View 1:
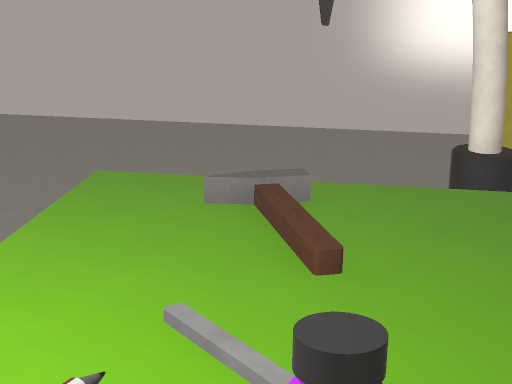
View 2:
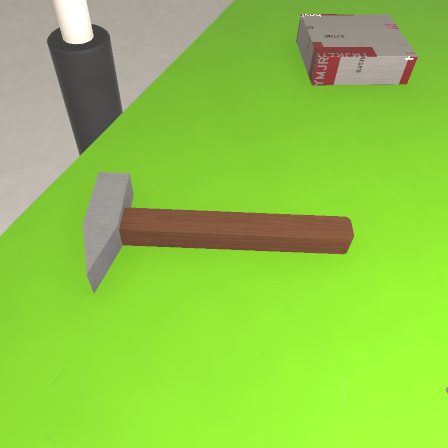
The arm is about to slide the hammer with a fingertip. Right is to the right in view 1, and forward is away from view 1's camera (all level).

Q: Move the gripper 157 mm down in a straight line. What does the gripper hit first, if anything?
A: Nothing
